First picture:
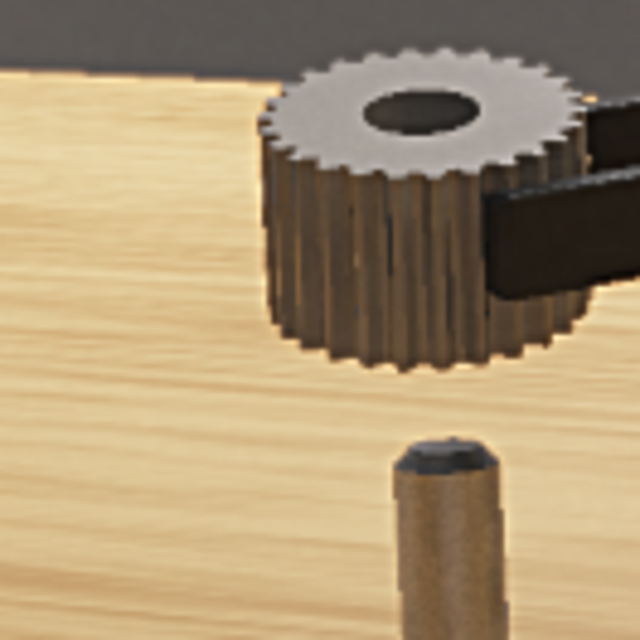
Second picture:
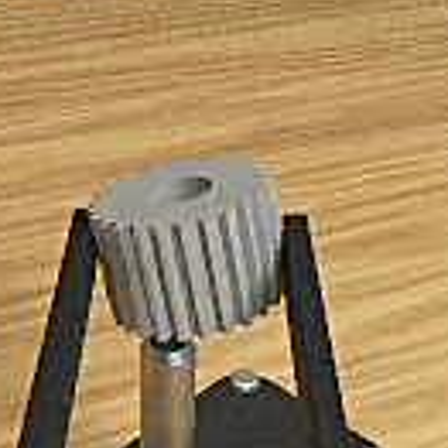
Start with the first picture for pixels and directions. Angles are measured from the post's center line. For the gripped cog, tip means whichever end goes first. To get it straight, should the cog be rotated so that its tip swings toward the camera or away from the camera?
Toward the camera
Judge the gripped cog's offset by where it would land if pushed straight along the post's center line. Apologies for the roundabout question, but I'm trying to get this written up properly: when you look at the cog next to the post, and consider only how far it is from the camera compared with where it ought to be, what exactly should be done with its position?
Move it closer to the camera
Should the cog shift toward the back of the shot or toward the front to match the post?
Toward the front
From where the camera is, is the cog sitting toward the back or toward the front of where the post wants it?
back
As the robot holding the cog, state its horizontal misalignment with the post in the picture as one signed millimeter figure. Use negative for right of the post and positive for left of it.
+0.7 mm
